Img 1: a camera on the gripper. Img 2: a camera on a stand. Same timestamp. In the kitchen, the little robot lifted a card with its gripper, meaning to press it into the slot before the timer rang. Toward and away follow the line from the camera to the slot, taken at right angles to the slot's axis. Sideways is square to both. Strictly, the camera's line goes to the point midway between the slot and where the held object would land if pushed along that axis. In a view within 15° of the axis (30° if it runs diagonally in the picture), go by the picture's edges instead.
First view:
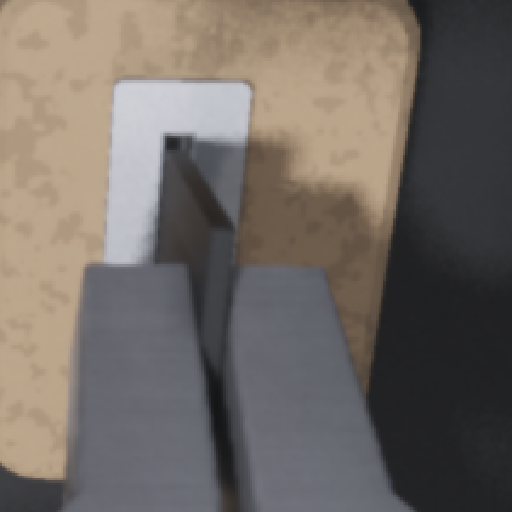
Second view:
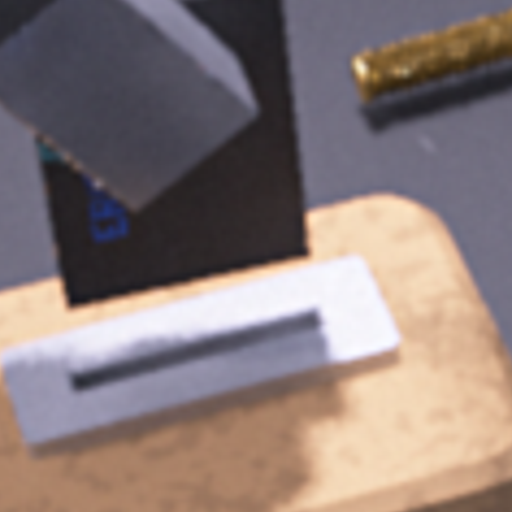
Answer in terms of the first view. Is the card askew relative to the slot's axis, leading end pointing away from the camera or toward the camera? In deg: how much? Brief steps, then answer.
If it were straight, the card would be seen about 20° from end-on
It's seen about 18° from end-on
Its tail end leans 20 - 18 = 2° toward the camera, so its leading end points away from the camera
Final answer: 2 degrees away

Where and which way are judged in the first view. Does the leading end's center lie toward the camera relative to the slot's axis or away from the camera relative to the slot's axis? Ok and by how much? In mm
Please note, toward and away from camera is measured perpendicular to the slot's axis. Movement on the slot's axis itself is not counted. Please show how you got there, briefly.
The first view: leading end at (167, 259), slot at (170, 243)
The second view: leading end at (188, 280), slot at (197, 347)
Let g be the gap along the axis, d the offset away from the first view's camera, and s the offset to the right in the first view
s ≈ -0.9 mm
In the first view it looks 1.5 mm out along the axis: 0.33 g + 0.94 d + 0.01 s = 1.5
In the second view it looks 6.5 mm out along the axis: 0.78 g - 0.3 d - 0.55 s = 6.5
Solving: g = 7.3 mm, d = -1.0 mm
Final answer: 1.0 mm toward
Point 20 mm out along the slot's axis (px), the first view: (193, 305)
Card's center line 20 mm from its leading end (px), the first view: (191, 317)
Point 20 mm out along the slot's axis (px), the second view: (164, 183)
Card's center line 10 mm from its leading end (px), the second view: (176, 196)
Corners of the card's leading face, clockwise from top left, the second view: (62, 300), (307, 247), (312, 259), (67, 313)
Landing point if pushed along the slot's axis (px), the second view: (200, 338)
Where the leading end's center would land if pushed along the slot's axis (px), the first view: (160, 238)
